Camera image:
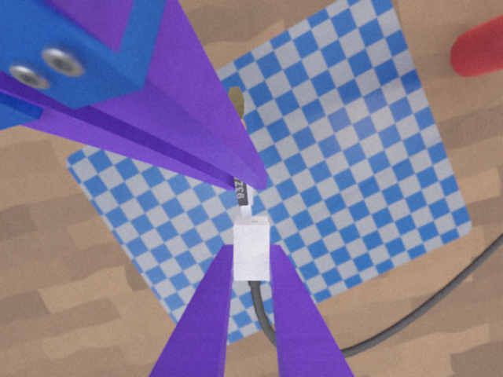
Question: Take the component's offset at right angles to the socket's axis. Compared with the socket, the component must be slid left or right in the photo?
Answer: Right
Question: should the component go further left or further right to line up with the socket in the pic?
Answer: further right
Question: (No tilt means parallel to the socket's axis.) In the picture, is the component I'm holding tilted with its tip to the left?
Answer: No
